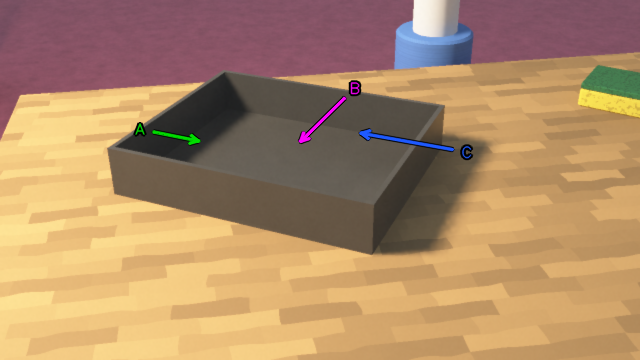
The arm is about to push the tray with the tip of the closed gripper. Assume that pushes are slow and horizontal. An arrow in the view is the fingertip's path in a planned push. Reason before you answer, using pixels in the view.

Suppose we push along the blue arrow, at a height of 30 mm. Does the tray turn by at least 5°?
Center of mass: (286, 157)
Path: (452, 149) to (361, 133)
Looking along the push, its line passes 31 mm right of the center of mass.
Pushing on the right turns it counterclockwise.
Answer: Yes.
